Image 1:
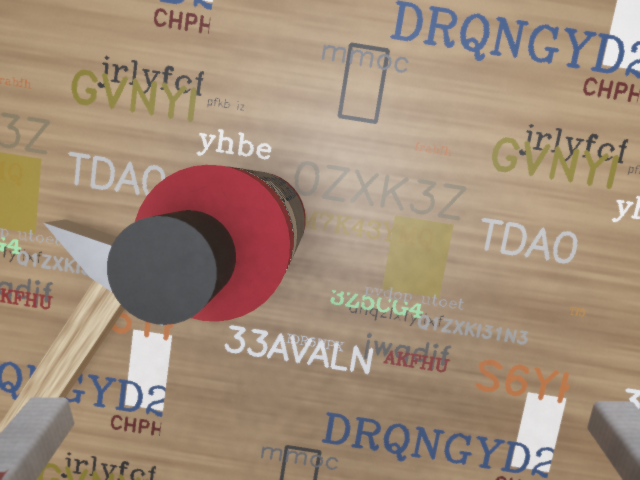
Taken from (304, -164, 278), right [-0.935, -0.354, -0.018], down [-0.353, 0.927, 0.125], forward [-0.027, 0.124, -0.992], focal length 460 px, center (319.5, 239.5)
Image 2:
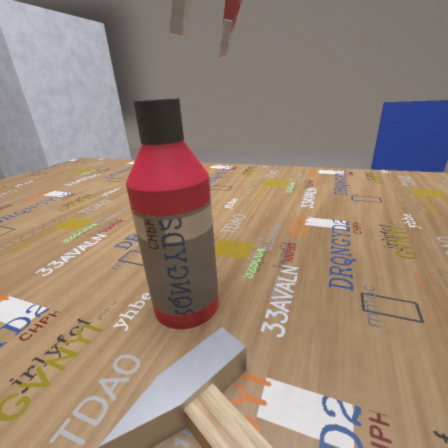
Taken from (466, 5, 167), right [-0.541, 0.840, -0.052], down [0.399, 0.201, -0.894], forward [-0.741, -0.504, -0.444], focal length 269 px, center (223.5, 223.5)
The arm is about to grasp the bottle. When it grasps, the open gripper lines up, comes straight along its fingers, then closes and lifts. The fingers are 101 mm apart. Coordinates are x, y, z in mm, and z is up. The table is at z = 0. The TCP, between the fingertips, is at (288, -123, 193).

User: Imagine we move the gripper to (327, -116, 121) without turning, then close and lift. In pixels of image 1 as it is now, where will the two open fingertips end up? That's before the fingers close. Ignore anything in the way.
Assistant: (75, 287) and (362, 288)

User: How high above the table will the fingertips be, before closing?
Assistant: 121 mm

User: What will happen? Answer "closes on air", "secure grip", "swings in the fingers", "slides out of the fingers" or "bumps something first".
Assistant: slides out of the fingers

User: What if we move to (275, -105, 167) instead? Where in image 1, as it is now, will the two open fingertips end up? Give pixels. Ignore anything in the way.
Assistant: (157, 437) and (549, 441)
